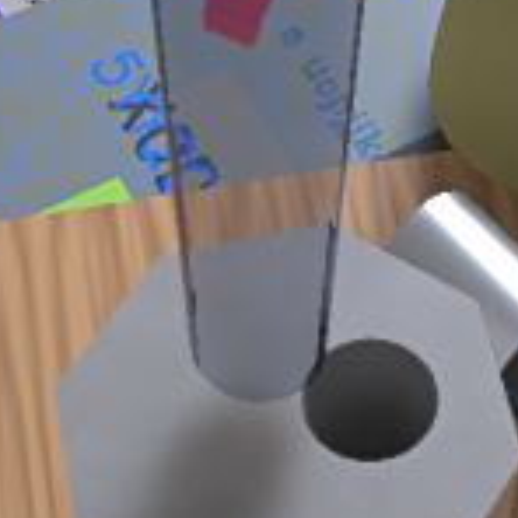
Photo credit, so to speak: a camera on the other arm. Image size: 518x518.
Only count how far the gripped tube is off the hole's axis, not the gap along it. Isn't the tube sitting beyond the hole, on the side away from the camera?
Yes
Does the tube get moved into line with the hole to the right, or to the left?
right
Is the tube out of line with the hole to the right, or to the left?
left
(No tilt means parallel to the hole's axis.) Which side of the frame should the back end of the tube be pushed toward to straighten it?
Left
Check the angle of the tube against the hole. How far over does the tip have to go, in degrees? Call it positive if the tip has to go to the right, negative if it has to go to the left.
+7°
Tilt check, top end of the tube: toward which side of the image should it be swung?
Left
